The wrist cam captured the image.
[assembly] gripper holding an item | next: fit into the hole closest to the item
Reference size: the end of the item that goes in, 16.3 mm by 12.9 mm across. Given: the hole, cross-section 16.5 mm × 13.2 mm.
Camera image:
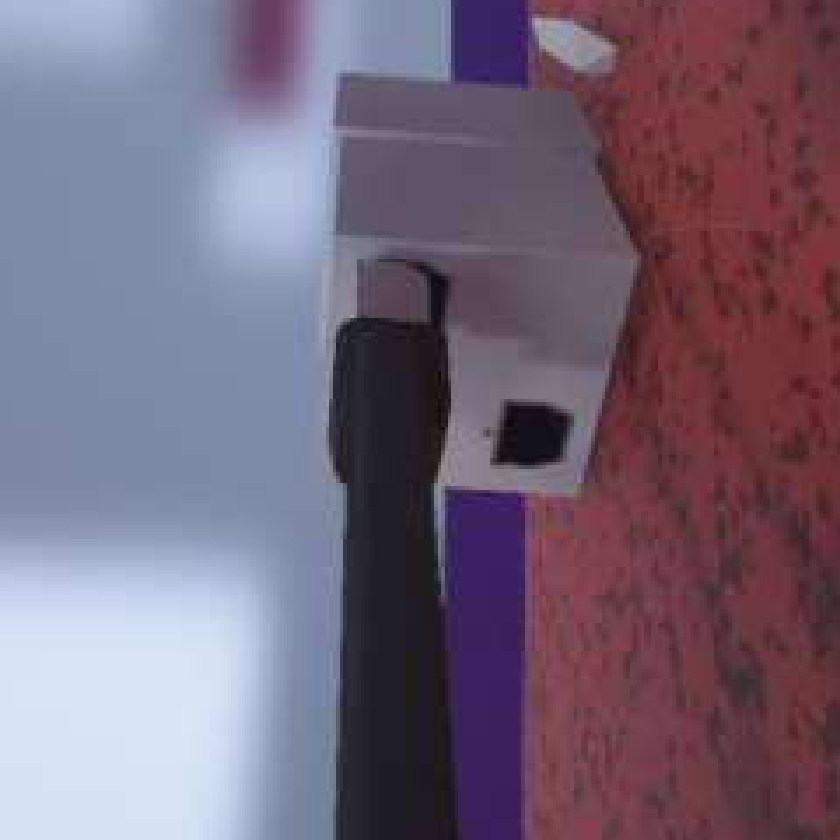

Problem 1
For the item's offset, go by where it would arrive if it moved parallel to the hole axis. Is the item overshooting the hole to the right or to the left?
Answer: left
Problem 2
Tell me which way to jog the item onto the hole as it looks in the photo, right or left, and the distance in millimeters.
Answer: Right, 4.0 millimeters
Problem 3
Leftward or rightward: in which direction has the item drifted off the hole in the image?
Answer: Leftward
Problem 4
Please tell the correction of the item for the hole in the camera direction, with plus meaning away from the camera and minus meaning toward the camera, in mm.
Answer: +4.0 mm
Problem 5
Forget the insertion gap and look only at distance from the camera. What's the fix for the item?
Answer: Move it away from the camera.
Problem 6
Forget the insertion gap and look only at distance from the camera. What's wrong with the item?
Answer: Too close to the camera.
